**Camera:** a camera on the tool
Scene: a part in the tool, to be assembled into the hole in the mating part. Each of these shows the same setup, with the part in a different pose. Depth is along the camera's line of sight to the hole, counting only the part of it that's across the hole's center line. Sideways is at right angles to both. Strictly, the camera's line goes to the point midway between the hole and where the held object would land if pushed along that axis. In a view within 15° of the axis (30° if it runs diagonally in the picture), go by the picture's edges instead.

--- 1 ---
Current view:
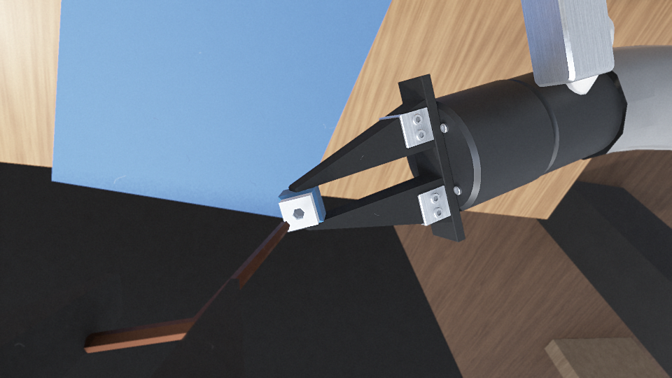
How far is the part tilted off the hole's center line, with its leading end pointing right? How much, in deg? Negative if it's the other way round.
+4

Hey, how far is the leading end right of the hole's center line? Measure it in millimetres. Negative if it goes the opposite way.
-3

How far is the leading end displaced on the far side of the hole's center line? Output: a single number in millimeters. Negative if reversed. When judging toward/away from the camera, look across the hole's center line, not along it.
+4

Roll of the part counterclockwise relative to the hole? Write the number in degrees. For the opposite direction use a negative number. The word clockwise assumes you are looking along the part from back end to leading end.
-2
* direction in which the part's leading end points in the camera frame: [0.12, -0.19, 0.97]

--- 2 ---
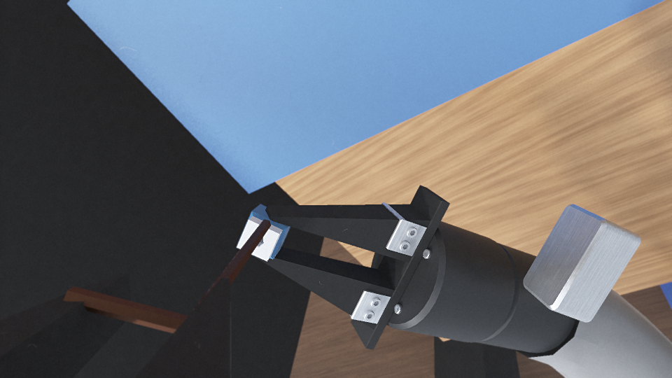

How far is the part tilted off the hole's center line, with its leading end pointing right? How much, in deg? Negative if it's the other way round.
-2

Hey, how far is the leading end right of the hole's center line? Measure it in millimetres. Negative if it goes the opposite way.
+5

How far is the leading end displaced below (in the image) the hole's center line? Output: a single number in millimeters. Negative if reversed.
-8

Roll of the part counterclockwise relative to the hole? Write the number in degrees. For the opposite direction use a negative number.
+10

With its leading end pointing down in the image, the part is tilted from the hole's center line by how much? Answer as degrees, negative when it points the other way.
-2
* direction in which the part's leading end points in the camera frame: [0.04, -0.20, 0.98]

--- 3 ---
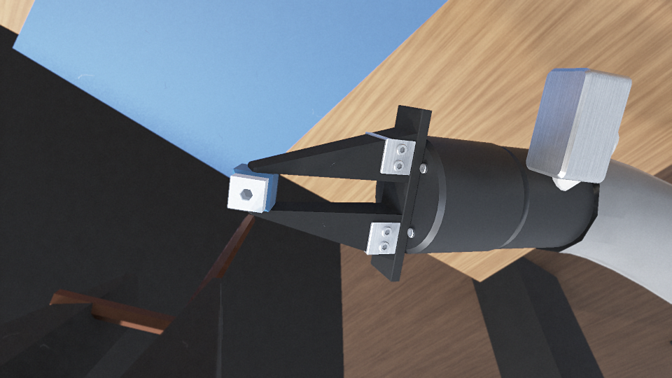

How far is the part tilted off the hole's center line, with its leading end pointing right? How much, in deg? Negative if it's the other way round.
-3

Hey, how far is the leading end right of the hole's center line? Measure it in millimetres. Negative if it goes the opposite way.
+1

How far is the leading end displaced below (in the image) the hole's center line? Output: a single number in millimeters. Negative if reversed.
+11

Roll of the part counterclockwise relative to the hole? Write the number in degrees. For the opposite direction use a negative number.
-7

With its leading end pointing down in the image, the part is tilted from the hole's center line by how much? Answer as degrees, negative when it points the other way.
-1
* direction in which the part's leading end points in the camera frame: [-0.01, -0.24, 0.97]

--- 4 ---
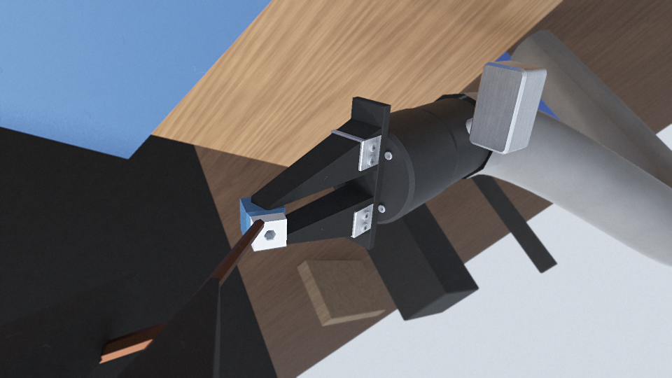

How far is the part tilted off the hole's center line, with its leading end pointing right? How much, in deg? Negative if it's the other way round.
+19

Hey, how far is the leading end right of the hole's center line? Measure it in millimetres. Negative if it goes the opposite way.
-2

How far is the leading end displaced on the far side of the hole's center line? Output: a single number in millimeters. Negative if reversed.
-9

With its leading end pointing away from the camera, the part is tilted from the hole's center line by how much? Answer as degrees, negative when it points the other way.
+23
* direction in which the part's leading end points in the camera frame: [0.04, -0.20, 0.98]

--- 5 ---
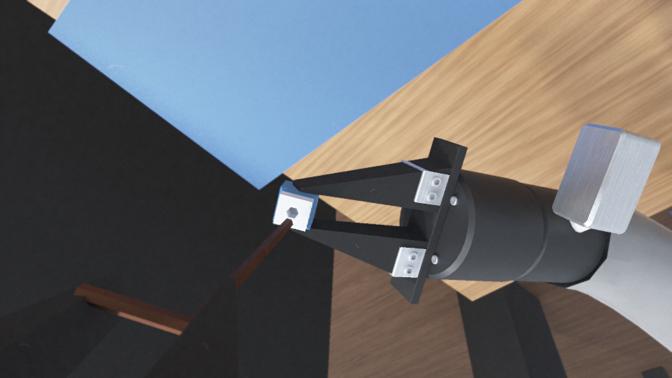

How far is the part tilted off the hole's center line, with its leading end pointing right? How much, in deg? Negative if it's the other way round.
+5

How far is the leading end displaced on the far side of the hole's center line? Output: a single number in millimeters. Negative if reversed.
+2

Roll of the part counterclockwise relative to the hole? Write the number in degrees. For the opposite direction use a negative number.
+1

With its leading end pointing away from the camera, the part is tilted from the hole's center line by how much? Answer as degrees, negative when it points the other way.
-4
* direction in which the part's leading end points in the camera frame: [0.15, -0.21, 0.96]

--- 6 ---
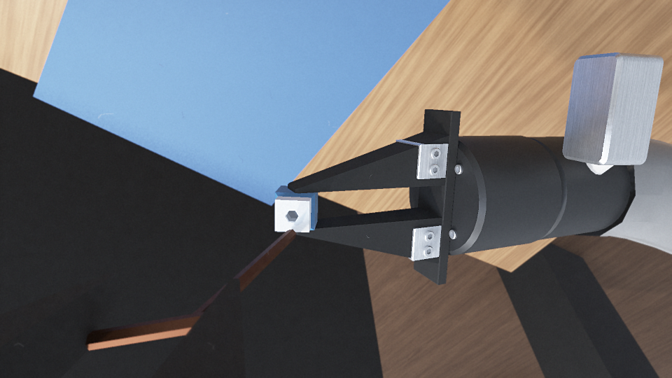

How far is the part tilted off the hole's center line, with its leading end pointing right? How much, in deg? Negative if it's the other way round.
+7

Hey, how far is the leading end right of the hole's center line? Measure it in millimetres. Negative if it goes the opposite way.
+3

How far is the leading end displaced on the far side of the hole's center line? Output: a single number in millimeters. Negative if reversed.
+6

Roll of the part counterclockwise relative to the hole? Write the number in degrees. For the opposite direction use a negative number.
+15

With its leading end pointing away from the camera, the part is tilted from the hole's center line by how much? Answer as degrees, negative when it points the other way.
0
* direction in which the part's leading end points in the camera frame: [0.15, -0.14, 0.98]

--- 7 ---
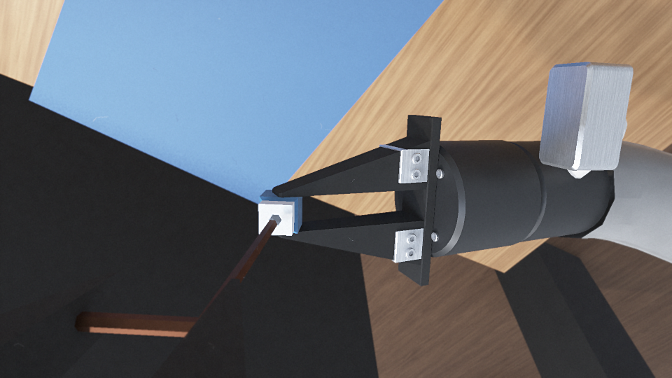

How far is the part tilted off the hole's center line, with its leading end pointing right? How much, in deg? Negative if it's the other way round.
0

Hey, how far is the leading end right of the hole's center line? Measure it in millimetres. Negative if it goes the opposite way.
0

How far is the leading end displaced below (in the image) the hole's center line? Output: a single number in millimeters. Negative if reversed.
0

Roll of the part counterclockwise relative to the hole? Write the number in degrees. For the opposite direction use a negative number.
0

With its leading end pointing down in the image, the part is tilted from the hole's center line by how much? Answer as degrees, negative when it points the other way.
0
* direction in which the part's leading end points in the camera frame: [0.04, -0.20, 0.98]

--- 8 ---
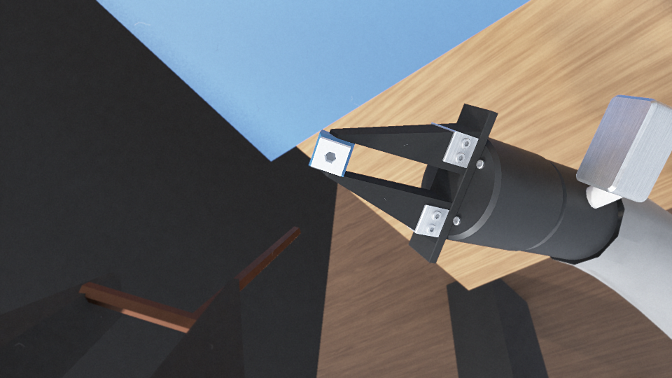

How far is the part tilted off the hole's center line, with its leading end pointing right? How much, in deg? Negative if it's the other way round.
+8

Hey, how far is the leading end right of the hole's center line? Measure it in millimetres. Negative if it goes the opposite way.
-13

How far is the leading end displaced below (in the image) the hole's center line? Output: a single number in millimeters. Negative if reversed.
+29

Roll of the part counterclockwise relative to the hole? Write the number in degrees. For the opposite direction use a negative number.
+7

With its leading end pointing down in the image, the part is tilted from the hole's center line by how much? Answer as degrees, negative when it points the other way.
+3
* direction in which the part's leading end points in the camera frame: [0.19, -0.16, 0.97]
